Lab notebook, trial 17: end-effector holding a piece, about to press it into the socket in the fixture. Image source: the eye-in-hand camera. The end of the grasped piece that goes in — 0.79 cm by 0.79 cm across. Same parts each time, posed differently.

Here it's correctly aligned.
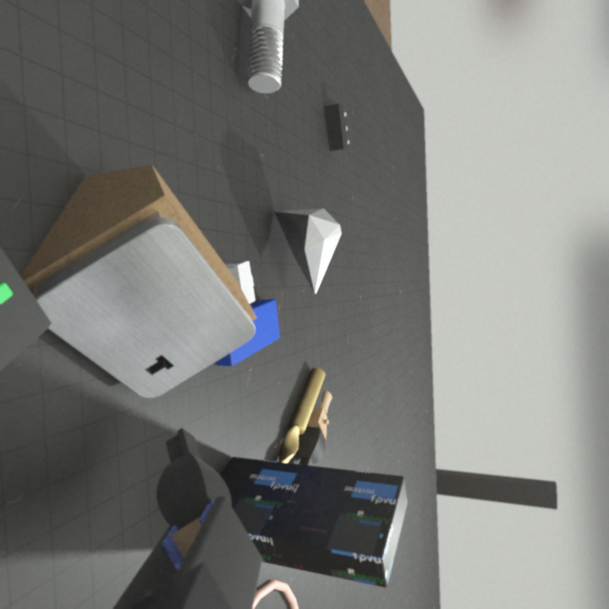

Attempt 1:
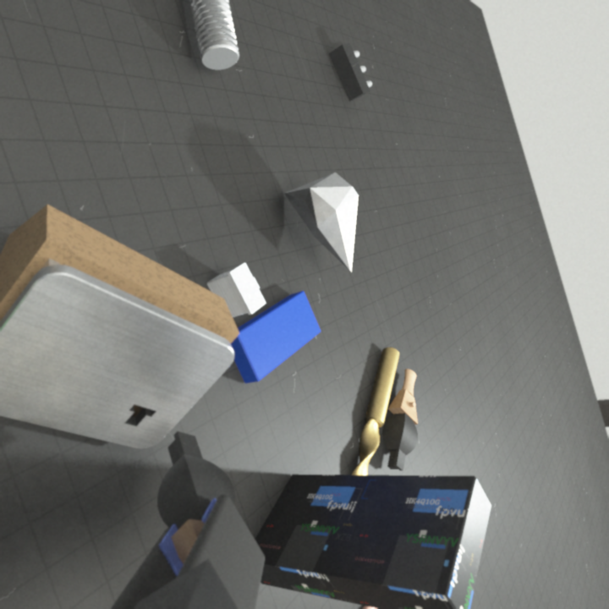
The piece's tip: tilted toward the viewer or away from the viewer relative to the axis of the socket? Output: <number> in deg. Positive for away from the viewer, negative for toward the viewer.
-1
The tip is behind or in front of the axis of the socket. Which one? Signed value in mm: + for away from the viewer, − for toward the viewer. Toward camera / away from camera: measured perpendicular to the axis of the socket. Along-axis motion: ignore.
+4.7
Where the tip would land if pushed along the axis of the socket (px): x=173, y=416
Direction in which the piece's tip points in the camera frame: [-0.42, -0.58, 0.70]
